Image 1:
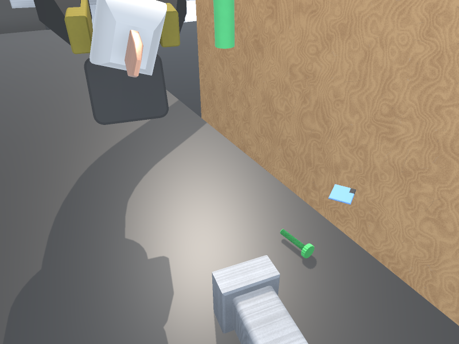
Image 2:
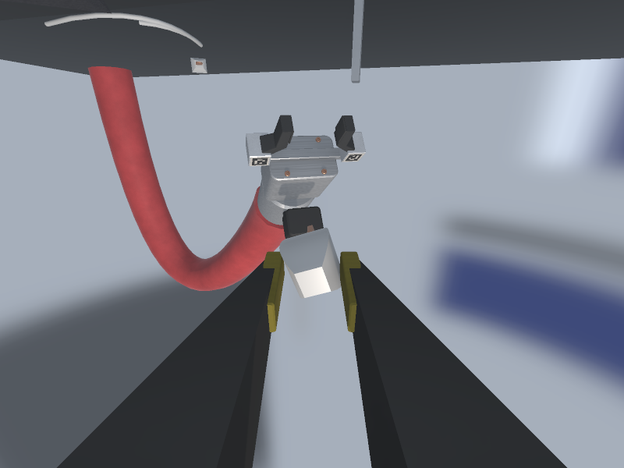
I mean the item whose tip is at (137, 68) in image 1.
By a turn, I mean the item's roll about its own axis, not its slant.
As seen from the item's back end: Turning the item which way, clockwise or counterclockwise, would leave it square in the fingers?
clockwise

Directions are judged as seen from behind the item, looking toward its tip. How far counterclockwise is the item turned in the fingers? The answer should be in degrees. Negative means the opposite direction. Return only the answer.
+17.9

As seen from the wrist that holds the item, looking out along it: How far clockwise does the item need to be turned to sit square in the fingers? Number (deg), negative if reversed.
+17.9
